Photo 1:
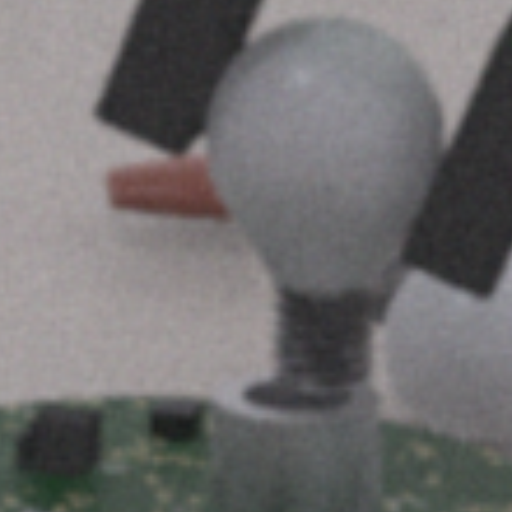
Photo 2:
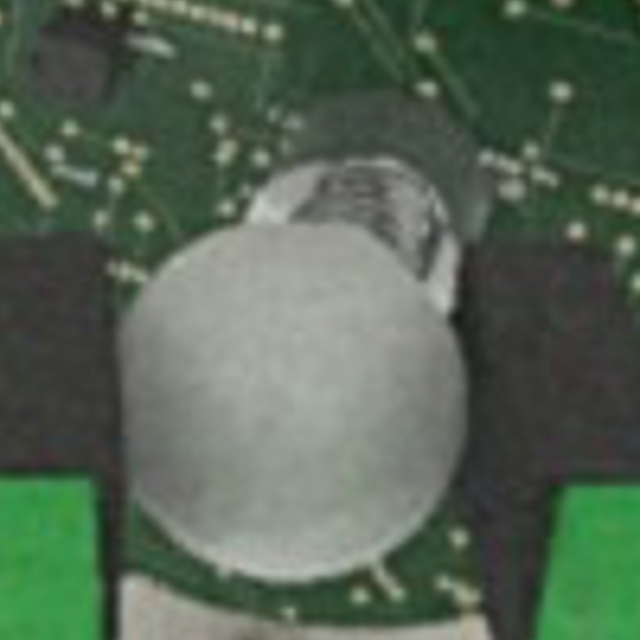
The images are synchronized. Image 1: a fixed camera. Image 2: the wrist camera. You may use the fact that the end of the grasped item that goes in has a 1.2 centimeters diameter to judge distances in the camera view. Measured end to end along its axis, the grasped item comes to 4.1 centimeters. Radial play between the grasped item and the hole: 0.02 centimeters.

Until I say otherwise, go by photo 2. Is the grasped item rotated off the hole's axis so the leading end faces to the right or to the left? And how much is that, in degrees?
Right, 1 deg

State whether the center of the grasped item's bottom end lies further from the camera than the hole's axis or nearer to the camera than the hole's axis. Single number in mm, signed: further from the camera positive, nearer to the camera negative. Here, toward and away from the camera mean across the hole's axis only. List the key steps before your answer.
Photo 2: leading end at (379, 214), hole at (349, 257)
Photo 1: leading end at (323, 380), hole at (296, 395)
Let g be the gap along the axis, d the offset away from photo 2's camera, and s the offset to the right in photo 2
s ≈ 0.7 mm
In photo 2 it looks -4.3 mm out along the axis: 0.59 g + 0.81 d = -4.3
In photo 1 it looks 1.7 mm out along the axis: 0.95 g - 0.27 d - 0.13 s = 1.7
Solving: g = 0.3 mm, d = -5.5 mm
So: -5.5
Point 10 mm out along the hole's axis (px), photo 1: (298, 308)
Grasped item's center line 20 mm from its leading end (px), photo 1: (324, 205)
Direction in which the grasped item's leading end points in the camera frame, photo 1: [0.00, 0.91, 0.41]
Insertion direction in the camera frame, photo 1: [-0.01, 0.90, 0.43]
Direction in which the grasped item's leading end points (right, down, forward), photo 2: [0.42, -0.47, 0.78]
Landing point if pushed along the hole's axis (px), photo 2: (380, 212)
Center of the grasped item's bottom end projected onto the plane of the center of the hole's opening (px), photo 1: (323, 383)

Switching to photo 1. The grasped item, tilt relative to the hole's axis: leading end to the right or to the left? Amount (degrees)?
Right, 1 deg
